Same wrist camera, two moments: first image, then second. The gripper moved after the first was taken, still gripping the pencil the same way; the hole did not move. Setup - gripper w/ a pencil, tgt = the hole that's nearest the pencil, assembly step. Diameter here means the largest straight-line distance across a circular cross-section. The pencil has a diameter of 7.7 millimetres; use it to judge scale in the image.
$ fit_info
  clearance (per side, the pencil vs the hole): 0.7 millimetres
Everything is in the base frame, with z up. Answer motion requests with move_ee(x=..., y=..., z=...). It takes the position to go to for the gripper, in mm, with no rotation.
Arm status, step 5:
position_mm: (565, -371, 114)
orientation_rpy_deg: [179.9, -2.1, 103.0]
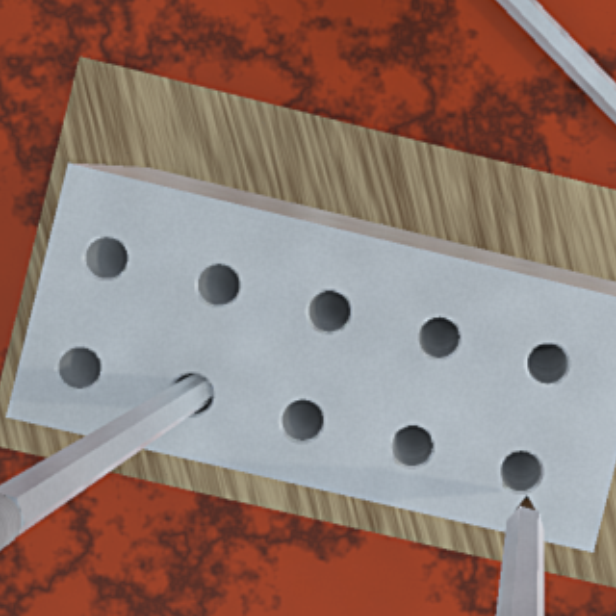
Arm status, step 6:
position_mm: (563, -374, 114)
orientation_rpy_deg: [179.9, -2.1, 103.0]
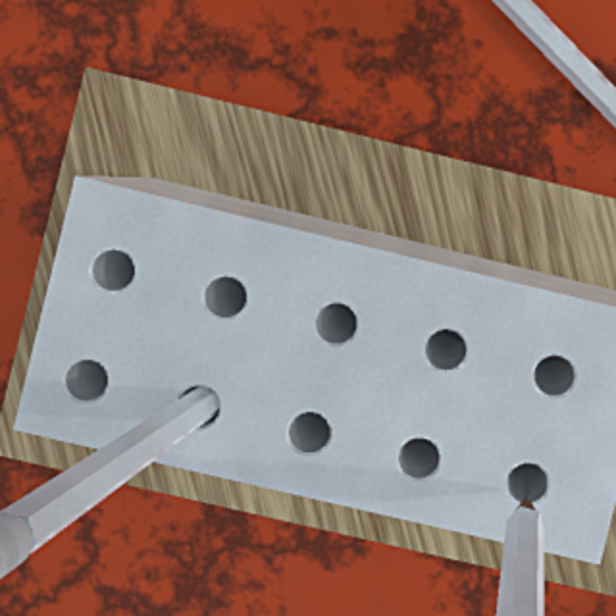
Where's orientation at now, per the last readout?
[179.9, -2.1, 103.0]
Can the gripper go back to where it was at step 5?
move_ee(x=565, y=-371, z=114)
